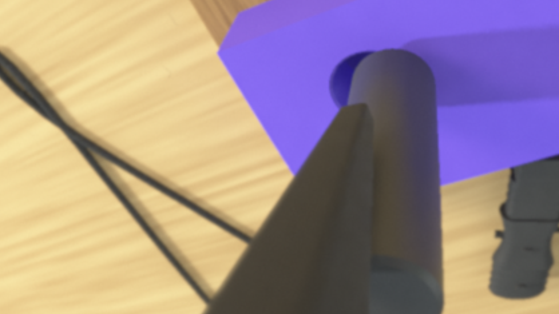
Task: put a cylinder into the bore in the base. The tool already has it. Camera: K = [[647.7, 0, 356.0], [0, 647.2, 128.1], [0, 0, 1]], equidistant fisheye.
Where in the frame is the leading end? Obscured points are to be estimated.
(393, 84)
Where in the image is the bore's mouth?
(372, 88)
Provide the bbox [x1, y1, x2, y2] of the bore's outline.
[331, 52, 414, 121]
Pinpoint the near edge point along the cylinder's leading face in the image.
(398, 50)
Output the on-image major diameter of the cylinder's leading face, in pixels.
75
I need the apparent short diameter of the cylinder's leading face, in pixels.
66
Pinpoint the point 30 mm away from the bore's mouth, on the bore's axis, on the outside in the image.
(359, 184)
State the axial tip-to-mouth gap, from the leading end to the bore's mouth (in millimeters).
3.3
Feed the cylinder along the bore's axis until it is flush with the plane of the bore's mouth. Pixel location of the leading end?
(394, 75)
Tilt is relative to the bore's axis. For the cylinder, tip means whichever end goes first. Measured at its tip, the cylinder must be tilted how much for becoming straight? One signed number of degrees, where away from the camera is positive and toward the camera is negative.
-6°
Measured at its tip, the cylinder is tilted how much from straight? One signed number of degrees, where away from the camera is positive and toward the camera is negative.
+6°
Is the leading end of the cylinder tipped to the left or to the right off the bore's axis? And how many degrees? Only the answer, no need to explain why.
0°
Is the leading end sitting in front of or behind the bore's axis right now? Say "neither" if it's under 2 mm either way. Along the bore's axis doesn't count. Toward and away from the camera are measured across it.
In front
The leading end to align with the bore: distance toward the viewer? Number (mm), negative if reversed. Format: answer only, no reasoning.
-3.7
